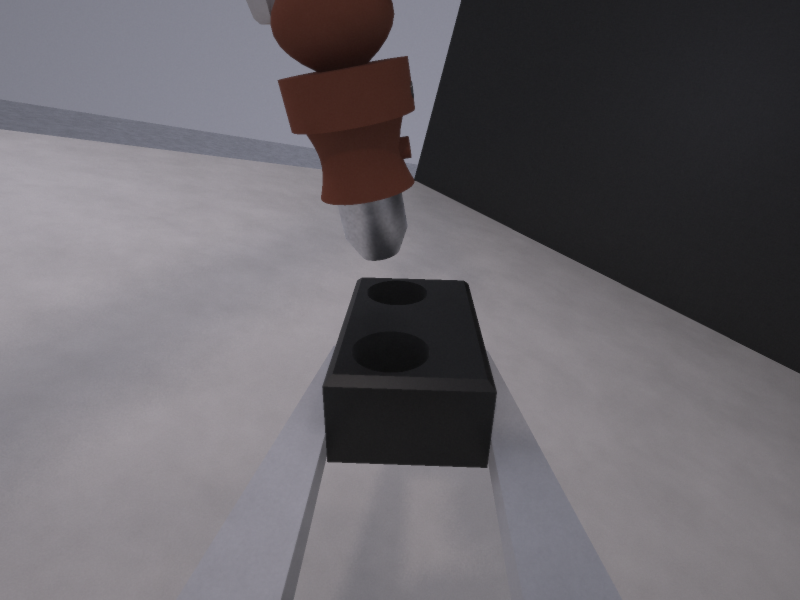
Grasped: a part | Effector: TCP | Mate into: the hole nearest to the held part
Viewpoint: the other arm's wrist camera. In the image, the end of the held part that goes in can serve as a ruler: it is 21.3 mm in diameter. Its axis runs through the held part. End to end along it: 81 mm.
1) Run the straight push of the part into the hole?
Not yet. Swing the part's rear end 11° to the right and 5° further from the camera, pivoting on its leading end. Move the part 5.9 mm to the right and 1.8 mm nearer to the camera. Then slide it straight in.
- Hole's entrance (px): (397, 292)
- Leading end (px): (380, 252)
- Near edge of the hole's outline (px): (397, 305)
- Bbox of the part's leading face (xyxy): [362, 244, 399, 260]
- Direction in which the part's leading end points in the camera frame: [0.16, 0.86, 0.48]
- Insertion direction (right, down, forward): [-0.02, 0.91, 0.41]

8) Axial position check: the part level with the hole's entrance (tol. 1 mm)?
No
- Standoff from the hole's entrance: 14.3 mm
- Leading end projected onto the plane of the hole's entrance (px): (380, 290)
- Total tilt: 12°
